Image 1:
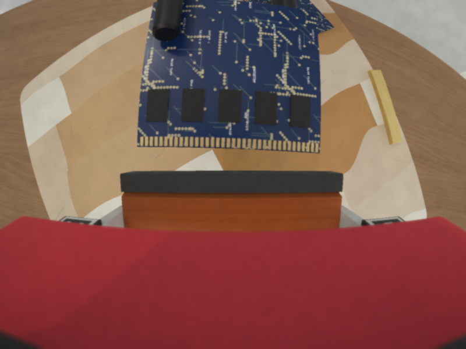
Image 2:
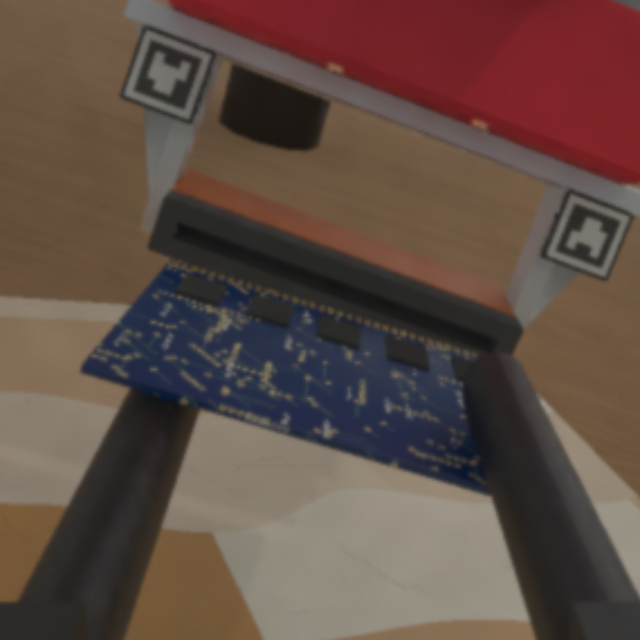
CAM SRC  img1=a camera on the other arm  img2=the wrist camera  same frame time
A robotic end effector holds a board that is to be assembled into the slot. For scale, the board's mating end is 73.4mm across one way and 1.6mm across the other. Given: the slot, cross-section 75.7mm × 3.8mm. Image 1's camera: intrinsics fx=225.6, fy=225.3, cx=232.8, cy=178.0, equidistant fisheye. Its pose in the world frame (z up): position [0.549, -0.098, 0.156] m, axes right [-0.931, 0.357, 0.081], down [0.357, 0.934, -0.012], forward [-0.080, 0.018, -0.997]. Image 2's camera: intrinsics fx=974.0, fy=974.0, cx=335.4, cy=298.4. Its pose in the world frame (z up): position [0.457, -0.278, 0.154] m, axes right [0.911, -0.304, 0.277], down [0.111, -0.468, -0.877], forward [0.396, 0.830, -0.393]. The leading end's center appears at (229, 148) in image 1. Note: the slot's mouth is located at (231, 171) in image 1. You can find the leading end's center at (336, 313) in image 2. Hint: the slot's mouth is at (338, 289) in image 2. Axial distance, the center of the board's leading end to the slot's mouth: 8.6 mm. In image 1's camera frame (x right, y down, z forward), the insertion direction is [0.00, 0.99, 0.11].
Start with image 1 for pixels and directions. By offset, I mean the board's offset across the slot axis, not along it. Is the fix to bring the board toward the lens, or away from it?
Toward the lens, 3 mm.

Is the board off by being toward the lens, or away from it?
Away from the lens, 3 mm.

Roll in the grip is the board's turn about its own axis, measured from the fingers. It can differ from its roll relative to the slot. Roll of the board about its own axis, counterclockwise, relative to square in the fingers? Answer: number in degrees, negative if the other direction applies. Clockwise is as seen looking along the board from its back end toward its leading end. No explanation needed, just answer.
-17

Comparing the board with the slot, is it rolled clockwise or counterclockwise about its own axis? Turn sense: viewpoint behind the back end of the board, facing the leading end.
Counterclockwise

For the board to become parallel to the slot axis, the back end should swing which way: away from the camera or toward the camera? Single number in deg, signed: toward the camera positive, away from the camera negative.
-1
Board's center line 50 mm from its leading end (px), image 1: (234, 31)
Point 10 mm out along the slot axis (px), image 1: (231, 144)
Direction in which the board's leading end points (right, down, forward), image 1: [-0.04, 0.99, 0.12]
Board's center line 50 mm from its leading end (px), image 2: (327, 399)
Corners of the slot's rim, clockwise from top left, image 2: (177, 221), (498, 339), (492, 354), (171, 237)
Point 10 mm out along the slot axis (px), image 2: (338, 303)
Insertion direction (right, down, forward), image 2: [0.00, -0.29, 0.96]
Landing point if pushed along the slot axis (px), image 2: (336, 301)
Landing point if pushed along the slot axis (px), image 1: (229, 171)
